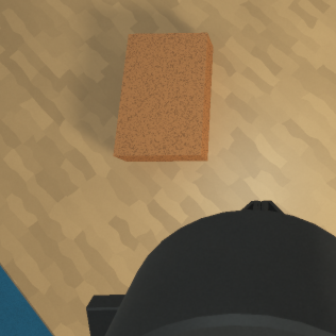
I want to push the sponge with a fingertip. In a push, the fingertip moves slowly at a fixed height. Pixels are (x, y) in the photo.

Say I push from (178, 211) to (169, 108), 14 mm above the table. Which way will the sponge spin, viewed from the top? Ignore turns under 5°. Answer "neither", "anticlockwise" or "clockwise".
neither
